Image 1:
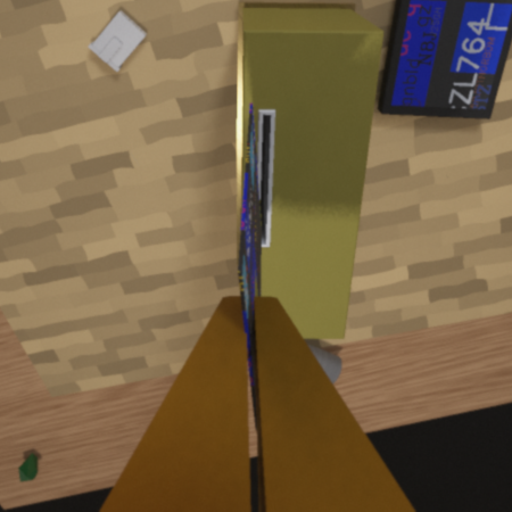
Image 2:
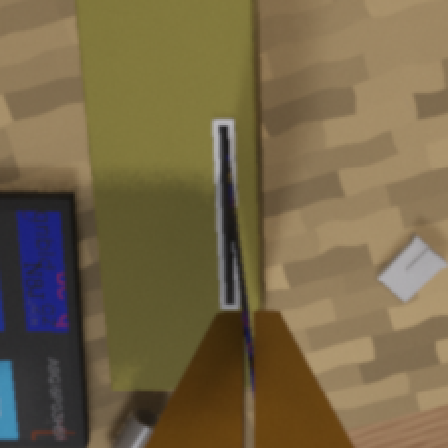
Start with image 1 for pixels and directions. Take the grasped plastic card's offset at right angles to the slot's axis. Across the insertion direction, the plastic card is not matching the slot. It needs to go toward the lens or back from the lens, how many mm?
Back from the lens, 8 mm.
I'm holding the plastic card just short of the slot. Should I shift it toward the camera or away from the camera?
I should shift it away from the camera.
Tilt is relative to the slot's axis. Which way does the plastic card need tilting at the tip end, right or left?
Left
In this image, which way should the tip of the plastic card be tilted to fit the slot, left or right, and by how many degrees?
Left, 3 degrees
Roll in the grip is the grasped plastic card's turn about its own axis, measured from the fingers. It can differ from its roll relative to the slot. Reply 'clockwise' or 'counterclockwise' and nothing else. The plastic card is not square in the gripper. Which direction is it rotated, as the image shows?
counterclockwise
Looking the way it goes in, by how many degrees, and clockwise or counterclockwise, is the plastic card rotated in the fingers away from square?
It's rotated 5° counterclockwise away from square.
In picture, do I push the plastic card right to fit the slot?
Yes
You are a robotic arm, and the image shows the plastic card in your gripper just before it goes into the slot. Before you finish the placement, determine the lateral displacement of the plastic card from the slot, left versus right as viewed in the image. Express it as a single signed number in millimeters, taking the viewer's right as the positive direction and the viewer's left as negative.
-3 mm
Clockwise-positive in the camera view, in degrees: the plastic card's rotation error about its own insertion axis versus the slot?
-5°
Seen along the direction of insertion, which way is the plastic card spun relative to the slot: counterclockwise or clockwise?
It's spun counterclockwise.
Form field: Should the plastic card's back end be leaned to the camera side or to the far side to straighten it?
The back end should be leaned 6° to the camera side.
